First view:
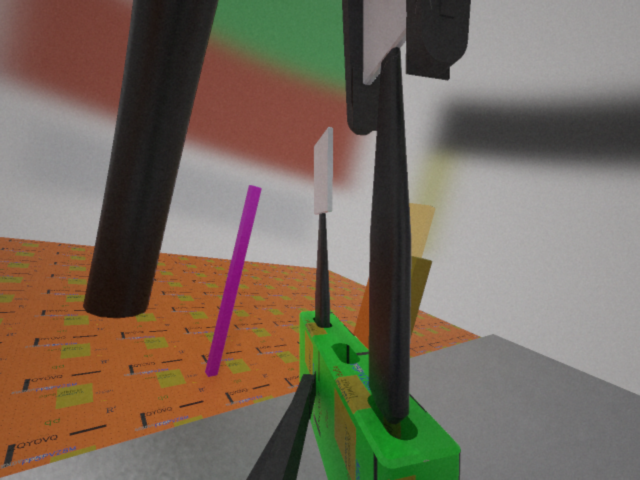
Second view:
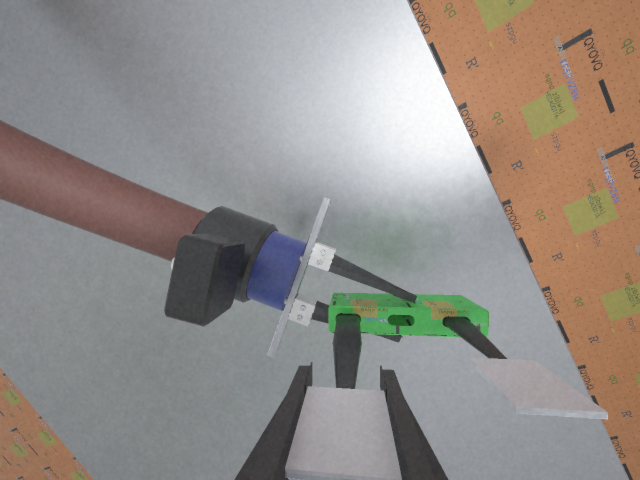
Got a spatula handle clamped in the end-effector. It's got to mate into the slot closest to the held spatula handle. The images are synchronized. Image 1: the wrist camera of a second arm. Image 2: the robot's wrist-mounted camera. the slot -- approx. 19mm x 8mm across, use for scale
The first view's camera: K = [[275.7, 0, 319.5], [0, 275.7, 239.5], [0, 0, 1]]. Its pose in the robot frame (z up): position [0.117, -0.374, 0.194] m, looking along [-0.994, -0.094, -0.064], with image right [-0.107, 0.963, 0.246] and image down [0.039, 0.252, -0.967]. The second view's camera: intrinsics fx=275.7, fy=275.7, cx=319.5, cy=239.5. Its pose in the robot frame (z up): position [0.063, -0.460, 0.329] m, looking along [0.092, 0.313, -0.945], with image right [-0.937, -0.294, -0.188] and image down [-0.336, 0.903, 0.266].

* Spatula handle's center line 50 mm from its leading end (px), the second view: [347, 345]

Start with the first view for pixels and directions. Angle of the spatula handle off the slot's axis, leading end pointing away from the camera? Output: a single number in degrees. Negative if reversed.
0
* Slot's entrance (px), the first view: [390, 413]
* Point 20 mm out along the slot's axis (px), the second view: [347, 328]
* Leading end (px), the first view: [387, 411]
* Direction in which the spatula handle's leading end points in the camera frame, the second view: [0.11, -0.03, 0.99]
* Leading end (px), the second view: [348, 317]
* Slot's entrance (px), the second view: [348, 318]

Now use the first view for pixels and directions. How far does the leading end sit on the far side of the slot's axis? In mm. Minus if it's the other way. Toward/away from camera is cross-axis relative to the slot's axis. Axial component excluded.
-1
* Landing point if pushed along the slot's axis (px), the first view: [387, 414]
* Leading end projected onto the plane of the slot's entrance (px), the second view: [348, 317]
